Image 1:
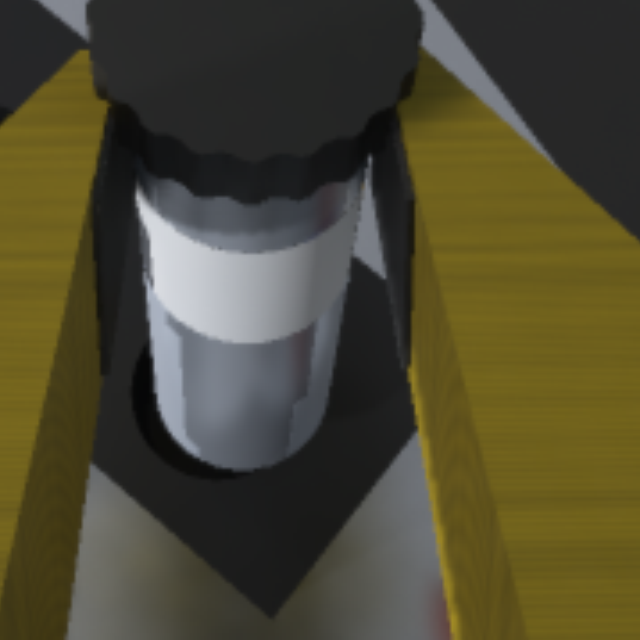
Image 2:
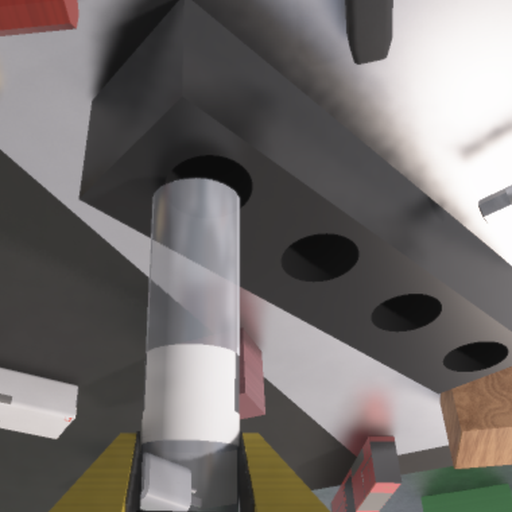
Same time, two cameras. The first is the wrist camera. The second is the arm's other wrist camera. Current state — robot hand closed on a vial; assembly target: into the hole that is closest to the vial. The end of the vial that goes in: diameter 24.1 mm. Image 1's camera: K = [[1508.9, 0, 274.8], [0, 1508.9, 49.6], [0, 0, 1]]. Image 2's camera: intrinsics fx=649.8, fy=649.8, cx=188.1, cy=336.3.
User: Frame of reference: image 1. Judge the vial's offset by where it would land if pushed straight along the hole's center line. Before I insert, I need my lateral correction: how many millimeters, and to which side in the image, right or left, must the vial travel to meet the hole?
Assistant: 3.5 mm, left
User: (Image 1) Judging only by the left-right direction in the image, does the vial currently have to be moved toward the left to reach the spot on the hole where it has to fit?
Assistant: Yes
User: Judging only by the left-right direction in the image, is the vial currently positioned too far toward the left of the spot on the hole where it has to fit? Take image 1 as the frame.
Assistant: No
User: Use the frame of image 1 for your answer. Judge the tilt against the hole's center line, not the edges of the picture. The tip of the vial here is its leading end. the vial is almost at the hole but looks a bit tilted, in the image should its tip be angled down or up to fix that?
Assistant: its tip should be angled up.
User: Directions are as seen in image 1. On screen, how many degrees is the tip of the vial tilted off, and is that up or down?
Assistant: 15°, down
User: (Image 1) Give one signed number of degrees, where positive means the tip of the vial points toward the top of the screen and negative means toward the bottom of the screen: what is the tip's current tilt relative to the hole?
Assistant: -15
